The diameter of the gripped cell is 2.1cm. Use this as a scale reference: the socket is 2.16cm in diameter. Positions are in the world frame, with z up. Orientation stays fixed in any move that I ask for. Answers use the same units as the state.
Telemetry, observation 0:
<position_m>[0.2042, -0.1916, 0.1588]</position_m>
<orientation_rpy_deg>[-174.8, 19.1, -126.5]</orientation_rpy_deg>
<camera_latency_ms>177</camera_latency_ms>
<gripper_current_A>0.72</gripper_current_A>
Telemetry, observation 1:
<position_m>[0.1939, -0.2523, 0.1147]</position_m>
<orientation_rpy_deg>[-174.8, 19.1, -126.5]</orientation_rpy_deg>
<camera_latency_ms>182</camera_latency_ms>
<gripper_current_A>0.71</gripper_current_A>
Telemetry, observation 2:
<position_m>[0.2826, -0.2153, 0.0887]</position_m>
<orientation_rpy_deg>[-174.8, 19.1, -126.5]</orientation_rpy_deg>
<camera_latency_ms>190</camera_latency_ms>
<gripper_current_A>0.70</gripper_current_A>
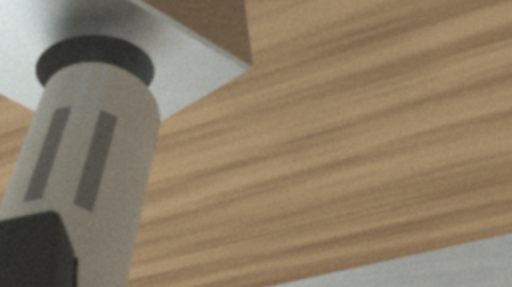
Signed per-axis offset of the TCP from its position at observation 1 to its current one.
[0.0887, 0.0370, -0.0260]
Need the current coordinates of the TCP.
[0.2826, -0.2153, 0.0887]
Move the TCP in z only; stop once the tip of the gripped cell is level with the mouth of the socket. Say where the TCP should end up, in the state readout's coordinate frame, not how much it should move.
[0.2826, -0.2153, 0.0799]
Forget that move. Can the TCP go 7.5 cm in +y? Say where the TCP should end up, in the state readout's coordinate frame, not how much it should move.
[0.2826, -0.1403, 0.0887]
